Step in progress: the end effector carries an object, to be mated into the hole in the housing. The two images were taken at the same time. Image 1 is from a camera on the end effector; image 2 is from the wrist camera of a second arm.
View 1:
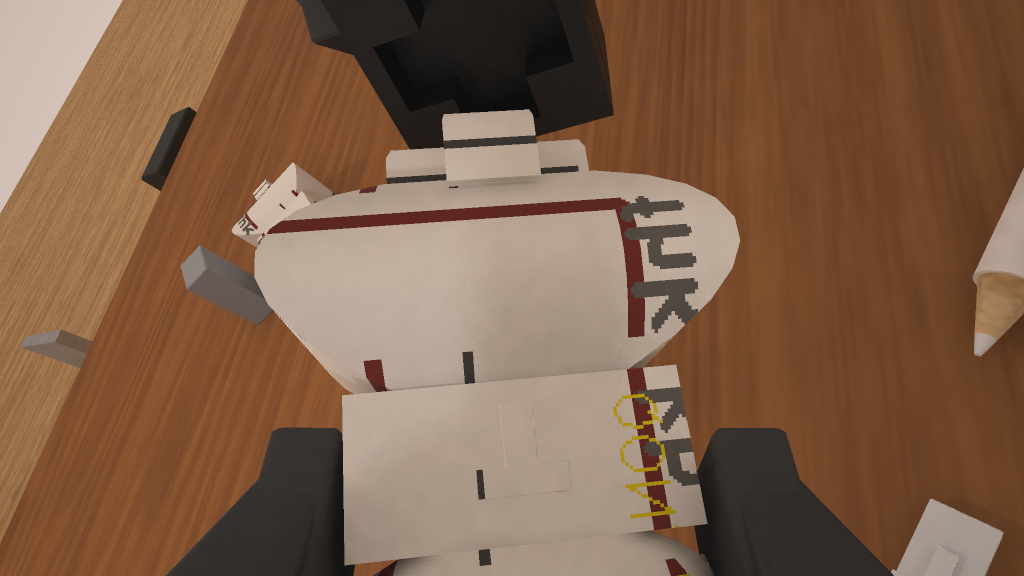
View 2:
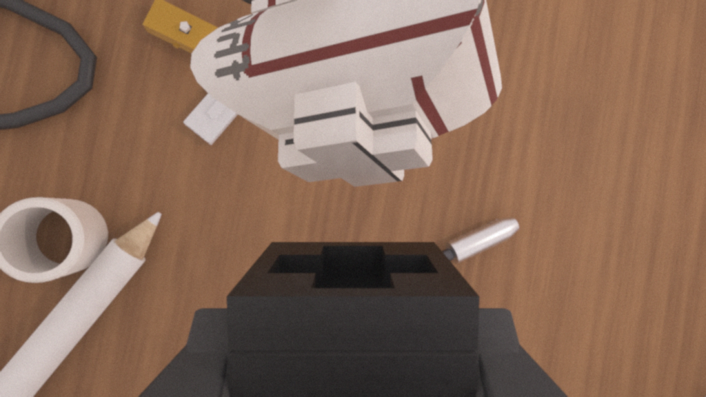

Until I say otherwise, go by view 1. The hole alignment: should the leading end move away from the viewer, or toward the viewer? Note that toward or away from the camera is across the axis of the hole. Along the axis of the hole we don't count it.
Toward
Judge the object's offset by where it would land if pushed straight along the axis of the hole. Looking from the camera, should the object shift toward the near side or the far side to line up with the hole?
Near side
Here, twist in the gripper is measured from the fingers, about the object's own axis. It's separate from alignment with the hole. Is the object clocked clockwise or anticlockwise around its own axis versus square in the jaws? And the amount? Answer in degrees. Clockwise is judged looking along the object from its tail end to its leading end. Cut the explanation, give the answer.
Clockwise, 4°
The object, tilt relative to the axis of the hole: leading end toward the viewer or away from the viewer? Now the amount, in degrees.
Toward, 18°
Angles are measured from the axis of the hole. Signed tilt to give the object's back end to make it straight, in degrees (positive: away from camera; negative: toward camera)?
-18°
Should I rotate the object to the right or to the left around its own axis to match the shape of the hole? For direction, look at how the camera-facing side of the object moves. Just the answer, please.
Left
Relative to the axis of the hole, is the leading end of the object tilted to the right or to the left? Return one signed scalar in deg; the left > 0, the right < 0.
10
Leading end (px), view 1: (485, 165)
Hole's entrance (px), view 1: (474, 54)
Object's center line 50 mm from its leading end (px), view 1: (526, 561)
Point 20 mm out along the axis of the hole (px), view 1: (463, 142)
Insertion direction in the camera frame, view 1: [0.03, -0.77, 0.64]
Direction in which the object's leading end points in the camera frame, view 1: [-0.10, -0.93, 0.35]
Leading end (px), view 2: (355, 167)
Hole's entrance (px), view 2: (353, 263)
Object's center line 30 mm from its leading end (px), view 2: (353, 20)
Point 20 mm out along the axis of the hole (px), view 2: (353, 142)
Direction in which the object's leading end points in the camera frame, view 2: [0.01, 0.97, -0.24]
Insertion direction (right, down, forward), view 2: [0.00, 0.99, 0.12]
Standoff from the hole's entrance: 15.6 mm
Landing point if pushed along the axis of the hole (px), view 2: (355, 252)
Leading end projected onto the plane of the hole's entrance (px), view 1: (490, 99)
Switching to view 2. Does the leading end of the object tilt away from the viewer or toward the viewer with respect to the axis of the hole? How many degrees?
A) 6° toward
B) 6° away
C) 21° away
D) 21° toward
D
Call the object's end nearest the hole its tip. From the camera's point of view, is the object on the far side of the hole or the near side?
The far side
